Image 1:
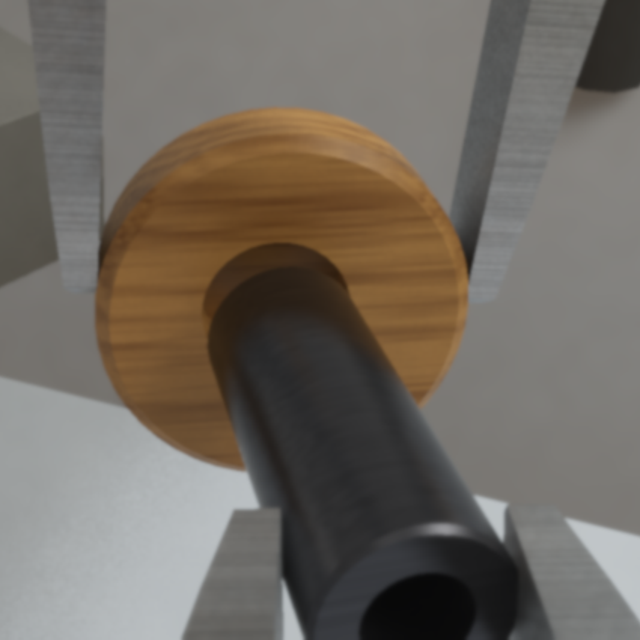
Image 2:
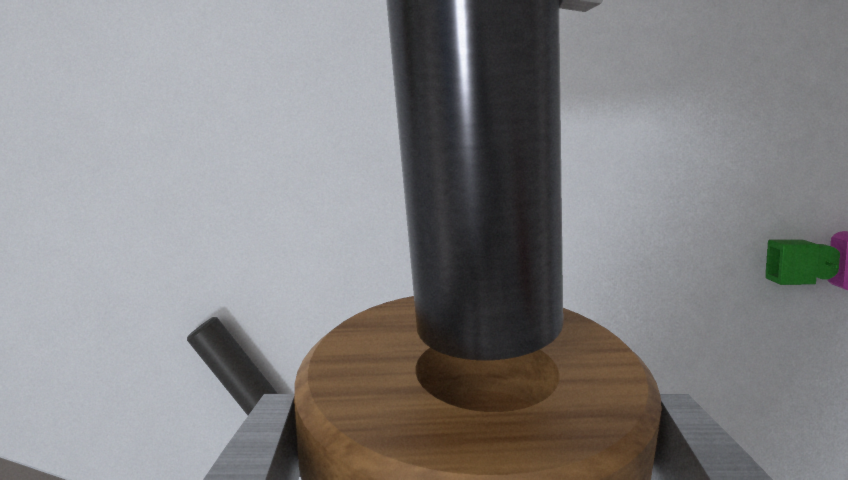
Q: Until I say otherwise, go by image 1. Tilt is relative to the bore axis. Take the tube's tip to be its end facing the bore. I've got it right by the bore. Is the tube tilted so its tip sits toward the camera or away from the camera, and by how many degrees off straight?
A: Tip toward the camera, 2°

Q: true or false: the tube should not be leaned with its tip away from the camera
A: false

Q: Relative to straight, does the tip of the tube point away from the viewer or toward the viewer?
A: toward

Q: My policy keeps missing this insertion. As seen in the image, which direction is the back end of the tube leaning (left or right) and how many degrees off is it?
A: Right, 5 degrees

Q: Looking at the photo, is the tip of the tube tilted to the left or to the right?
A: To the left.

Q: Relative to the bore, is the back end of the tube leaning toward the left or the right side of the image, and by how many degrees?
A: Toward the right side, 5 degrees
